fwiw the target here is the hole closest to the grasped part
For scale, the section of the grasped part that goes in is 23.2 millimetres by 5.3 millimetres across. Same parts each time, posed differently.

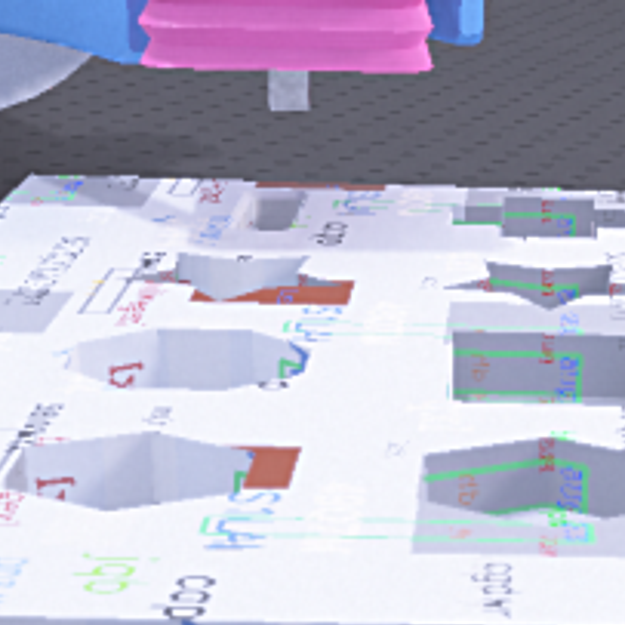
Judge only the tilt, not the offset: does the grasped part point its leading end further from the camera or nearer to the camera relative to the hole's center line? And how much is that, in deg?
0 degrees
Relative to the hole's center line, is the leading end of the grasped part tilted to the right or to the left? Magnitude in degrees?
0 degrees
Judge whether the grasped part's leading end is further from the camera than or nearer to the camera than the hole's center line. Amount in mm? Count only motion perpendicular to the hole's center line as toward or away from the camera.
Nearer, 0.5 mm
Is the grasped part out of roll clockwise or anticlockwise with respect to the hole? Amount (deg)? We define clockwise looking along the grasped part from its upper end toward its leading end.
Anticlockwise, 5 degrees
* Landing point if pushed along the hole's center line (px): [293, 210]
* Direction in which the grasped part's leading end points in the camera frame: [-0.03, 0.91, 0.42]

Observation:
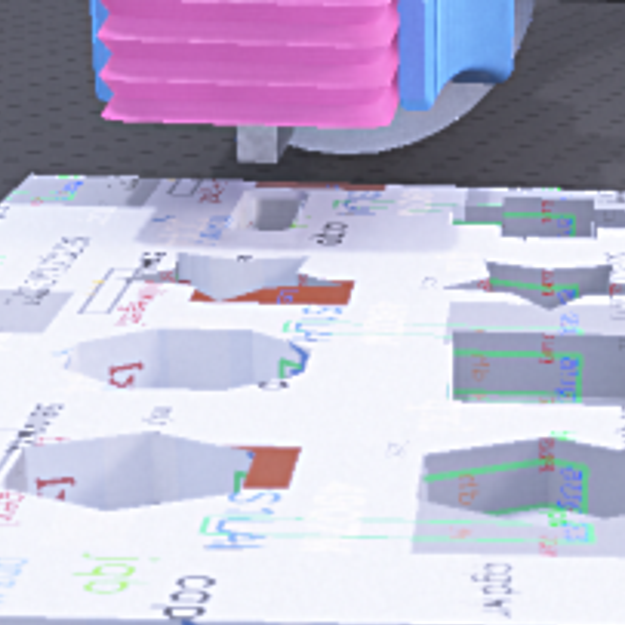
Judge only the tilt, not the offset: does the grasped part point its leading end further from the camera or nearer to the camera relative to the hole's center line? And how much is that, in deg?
0 degrees
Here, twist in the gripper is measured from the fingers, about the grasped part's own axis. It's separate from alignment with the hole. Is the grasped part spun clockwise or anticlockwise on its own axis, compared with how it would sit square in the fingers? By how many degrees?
0 degrees
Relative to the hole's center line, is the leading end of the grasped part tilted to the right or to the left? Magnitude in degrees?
0 degrees
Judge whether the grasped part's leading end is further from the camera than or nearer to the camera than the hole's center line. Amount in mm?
0.0 mm
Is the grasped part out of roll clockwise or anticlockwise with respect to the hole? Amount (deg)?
0 degrees
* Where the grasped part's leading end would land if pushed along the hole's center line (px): [268, 209]
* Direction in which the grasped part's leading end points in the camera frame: [-0.03, 0.91, 0.42]

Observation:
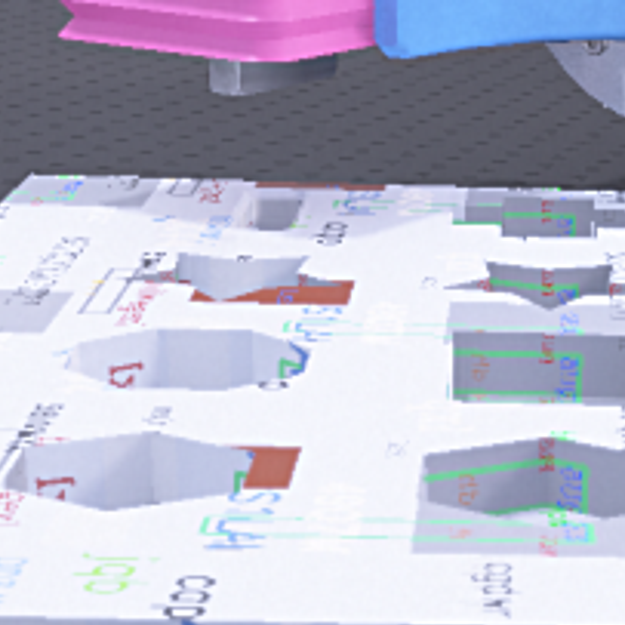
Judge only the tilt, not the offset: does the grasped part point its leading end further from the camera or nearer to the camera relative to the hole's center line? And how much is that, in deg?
0 degrees
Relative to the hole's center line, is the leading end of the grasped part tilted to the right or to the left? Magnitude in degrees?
0 degrees
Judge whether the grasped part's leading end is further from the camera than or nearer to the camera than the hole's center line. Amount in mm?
Further, 10.8 mm
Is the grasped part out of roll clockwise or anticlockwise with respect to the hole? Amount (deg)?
Clockwise, 30 degrees
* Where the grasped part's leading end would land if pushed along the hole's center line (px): [277, 193]
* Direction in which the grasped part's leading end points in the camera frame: [-0.04, 0.91, 0.42]

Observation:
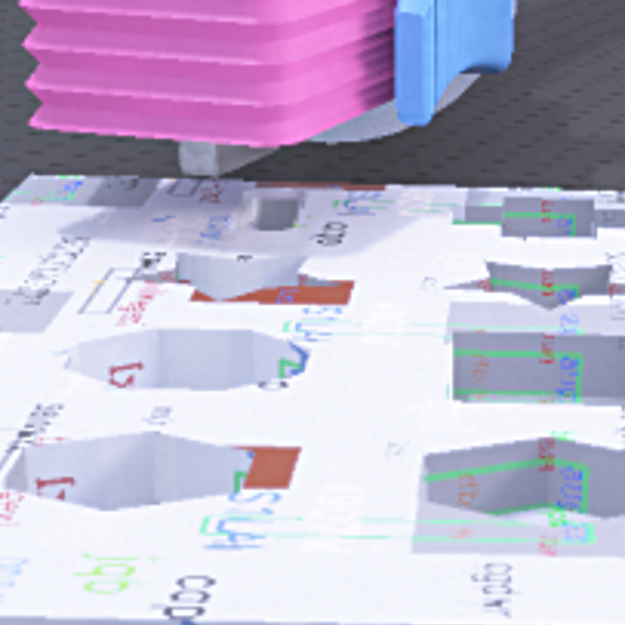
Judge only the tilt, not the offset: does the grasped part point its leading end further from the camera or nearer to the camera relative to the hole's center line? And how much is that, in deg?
0 degrees
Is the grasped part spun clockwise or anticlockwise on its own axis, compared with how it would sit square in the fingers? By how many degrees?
Clockwise, 16 degrees
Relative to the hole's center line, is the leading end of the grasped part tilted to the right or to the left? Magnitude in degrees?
0 degrees
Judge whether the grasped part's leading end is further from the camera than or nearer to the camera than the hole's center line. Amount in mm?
Nearer, 0.4 mm
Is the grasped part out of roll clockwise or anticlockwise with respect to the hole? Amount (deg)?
Clockwise, 16 degrees
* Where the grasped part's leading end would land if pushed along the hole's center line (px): [234, 209]
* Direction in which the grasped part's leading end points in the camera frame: [-0.03, 0.91, 0.42]

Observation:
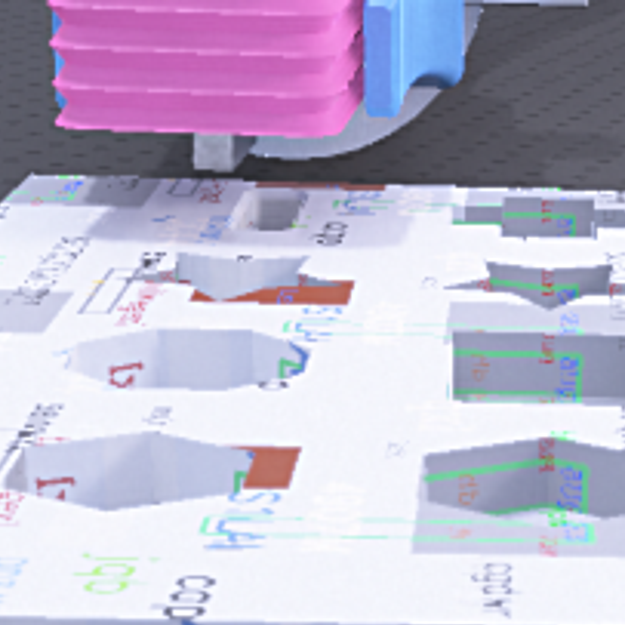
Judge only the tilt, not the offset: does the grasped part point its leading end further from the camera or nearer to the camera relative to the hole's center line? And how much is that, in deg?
0 degrees
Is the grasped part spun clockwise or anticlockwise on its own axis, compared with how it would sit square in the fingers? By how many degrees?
Clockwise, 4 degrees
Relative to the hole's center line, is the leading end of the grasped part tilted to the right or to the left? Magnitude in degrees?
0 degrees
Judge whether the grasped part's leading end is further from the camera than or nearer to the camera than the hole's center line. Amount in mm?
Further, 2.7 mm
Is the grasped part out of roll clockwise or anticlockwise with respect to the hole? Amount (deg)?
Clockwise, 2 degrees
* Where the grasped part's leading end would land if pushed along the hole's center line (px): [228, 205]
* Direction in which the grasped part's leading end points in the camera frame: [-0.03, 0.91, 0.42]

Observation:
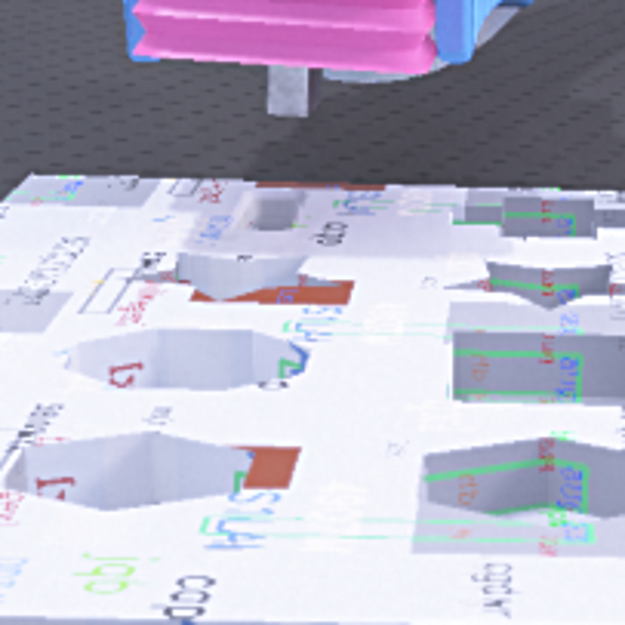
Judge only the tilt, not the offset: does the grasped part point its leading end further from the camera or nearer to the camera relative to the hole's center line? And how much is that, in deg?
Nearer, 4 degrees
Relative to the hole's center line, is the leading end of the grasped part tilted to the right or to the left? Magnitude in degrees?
Left, 2 degrees
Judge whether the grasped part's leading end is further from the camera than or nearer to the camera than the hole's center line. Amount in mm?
Nearer, 4.3 mm
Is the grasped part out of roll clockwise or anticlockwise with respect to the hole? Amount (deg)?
0 degrees
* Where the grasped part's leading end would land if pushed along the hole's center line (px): [297, 216]
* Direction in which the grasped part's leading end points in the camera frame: [-0.07, 0.93, 0.35]

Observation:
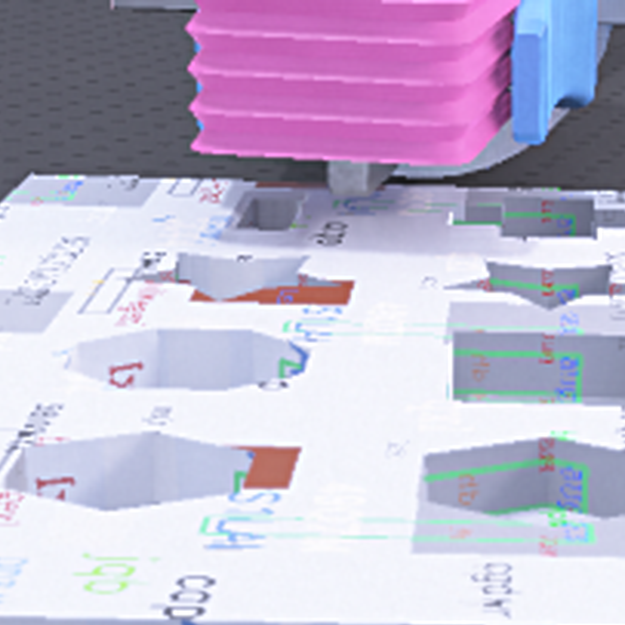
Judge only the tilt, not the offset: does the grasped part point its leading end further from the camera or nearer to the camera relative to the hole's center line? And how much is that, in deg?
0 degrees
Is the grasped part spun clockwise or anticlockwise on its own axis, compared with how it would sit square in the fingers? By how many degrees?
Clockwise, 7 degrees
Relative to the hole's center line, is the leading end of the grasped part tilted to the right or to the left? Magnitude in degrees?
0 degrees
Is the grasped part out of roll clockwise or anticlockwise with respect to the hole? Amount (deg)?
Clockwise, 7 degrees
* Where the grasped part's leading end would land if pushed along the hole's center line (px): [365, 211]
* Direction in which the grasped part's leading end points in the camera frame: [-0.03, 0.91, 0.42]

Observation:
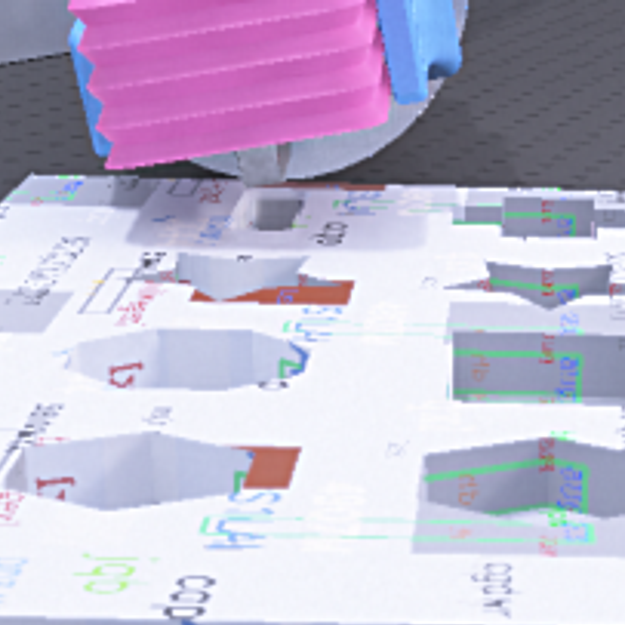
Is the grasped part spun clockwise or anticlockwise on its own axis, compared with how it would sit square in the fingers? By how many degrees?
Clockwise, 3 degrees
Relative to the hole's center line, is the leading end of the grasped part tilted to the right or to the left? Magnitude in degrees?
Right, 10 degrees
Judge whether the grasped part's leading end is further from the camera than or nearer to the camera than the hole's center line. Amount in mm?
0.0 mm
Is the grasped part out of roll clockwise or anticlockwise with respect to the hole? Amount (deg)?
Anticlockwise, 3 degrees
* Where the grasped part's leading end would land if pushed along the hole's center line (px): [270, 209]
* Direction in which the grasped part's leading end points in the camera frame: [0.15, 0.90, 0.42]
